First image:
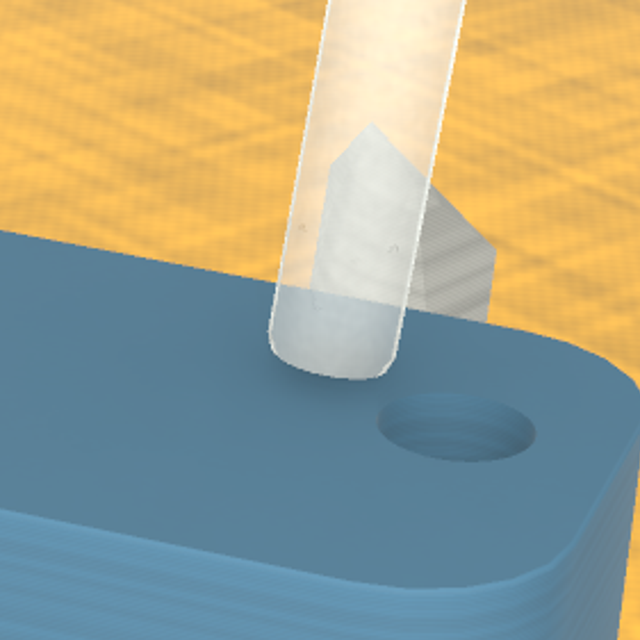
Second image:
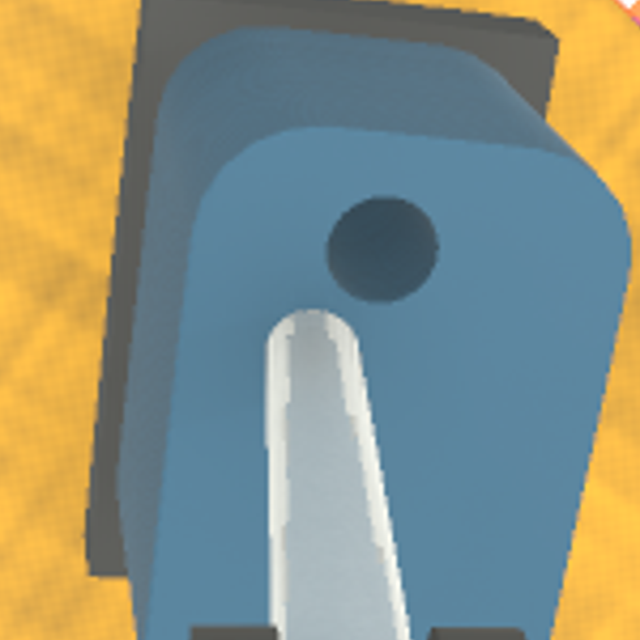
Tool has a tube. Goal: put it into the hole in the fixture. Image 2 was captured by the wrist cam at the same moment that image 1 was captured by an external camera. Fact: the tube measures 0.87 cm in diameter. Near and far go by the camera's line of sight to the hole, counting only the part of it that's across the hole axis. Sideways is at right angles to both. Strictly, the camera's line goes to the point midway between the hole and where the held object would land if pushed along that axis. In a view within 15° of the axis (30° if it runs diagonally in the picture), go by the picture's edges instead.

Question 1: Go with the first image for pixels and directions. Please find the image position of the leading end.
(329, 357)

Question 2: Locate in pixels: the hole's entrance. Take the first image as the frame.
(456, 426)

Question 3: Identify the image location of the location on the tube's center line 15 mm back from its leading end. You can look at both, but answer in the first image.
(370, 141)

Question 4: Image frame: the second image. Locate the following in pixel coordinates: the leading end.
(312, 351)

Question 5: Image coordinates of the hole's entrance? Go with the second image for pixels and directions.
(382, 250)

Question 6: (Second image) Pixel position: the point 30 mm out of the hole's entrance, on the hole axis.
(449, 371)

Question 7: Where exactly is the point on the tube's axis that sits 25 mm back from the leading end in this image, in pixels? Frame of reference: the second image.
(320, 438)

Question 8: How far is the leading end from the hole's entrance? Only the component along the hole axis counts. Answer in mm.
0.7 mm

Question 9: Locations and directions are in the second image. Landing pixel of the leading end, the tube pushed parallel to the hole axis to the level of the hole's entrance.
(311, 348)

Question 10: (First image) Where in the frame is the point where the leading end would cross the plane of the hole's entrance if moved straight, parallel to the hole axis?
(328, 367)

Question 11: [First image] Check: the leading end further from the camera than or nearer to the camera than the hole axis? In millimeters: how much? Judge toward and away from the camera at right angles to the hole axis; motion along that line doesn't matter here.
7.6 mm further

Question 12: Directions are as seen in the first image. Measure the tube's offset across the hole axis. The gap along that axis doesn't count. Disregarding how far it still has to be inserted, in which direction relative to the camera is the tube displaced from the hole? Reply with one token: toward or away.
away

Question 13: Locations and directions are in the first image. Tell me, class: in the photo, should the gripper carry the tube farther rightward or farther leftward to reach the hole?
It should carry it farther rightward.

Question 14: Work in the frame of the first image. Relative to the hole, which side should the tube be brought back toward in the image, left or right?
Right

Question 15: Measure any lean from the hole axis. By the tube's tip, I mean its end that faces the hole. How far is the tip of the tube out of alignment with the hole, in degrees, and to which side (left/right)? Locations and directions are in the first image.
6 degrees, left

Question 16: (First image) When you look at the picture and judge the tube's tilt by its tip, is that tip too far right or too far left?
The tip is too far left.

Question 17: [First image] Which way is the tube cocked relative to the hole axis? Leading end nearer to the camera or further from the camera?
nearer

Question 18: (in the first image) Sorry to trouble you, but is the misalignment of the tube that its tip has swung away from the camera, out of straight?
No

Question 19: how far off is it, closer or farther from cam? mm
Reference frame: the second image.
farther, 6.0 mm

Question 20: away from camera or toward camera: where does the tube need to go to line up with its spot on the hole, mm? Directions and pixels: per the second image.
toward camera, 6.0 mm

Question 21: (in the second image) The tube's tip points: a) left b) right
b
